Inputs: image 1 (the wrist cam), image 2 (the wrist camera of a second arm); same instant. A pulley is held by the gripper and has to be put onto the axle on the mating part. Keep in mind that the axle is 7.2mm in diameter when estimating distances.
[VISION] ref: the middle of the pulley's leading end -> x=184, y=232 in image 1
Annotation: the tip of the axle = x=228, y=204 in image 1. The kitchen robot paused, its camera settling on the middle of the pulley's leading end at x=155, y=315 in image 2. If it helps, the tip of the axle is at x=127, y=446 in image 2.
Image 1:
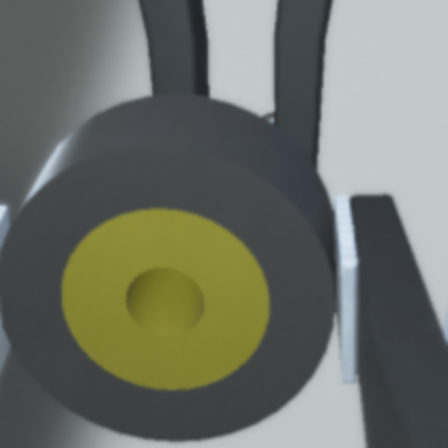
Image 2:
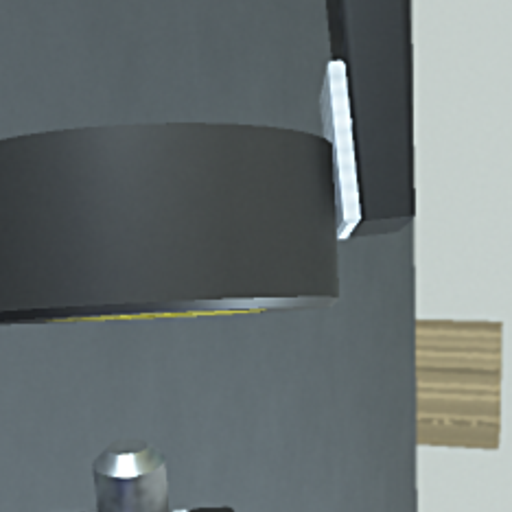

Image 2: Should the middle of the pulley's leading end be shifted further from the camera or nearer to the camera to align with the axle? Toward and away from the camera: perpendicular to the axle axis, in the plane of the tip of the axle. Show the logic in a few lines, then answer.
Leading end at x=155, y=315, axle at x=127, y=446
Gap along the axis ≈ 12.8 mm
Pushed straight on, it lands at x=165, y=439
Its miss has a component of 3.9 px further from the camera
Scale that way ≈ 4.03 px/mm
Offset = 3.9 / 4.03 = 1.0 mm
Answer: nearer
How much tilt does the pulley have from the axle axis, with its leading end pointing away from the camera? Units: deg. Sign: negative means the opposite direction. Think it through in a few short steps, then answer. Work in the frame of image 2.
If it were straight, the pulley would be seen about 73° from end-on
It's seen about 91° from end-on
Its rear end leans 91 - 73 = 18° further from the camera, so its leading end points nearer to the camera
Answer: -18
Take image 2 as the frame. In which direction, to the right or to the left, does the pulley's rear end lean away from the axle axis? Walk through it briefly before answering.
Leading end at x=155, y=315
10 mm back along its center line: x=150, y=210
If it were straight, that would be at x=147, y=212
The difference has a component of 3.3 px to the right
At about 10.72 px/mm, that's 3.3 / 10.72 = 0.3 mm
Its rear end leans asin(0.3 / 10) = 2° that way, so its leading end points to the left
Answer: right
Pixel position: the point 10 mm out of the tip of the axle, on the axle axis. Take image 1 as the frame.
x=219, y=216
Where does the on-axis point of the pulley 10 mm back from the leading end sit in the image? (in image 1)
x=172, y=277
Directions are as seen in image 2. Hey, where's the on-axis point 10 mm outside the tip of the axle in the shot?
x=118, y=350
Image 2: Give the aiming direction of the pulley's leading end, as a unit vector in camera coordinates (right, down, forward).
[0.05, 1.00, 0.06]
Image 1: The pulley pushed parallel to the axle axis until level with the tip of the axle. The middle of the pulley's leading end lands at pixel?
x=199, y=215
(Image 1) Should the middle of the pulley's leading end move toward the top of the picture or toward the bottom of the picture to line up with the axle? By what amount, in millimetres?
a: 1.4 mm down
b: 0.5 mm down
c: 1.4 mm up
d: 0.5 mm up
c
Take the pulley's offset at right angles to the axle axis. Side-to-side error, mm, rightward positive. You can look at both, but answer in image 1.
-3.7 mm
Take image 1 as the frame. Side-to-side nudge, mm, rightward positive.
3.7 mm
